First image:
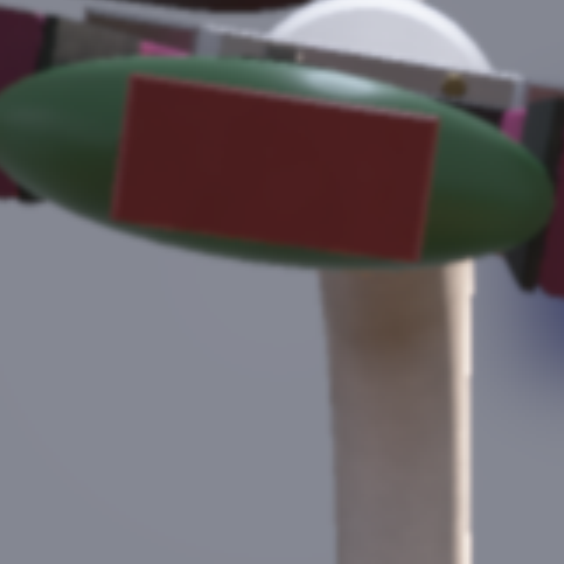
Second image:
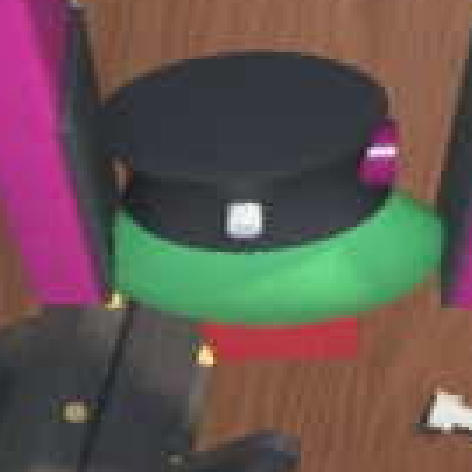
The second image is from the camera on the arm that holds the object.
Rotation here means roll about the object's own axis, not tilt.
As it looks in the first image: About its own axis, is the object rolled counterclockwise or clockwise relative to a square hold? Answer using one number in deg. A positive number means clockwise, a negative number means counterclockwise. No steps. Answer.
-2

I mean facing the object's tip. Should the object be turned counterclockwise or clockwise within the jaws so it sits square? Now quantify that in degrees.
2° clockwise

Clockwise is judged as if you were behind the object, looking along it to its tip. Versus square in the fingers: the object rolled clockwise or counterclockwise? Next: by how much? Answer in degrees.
2° clockwise
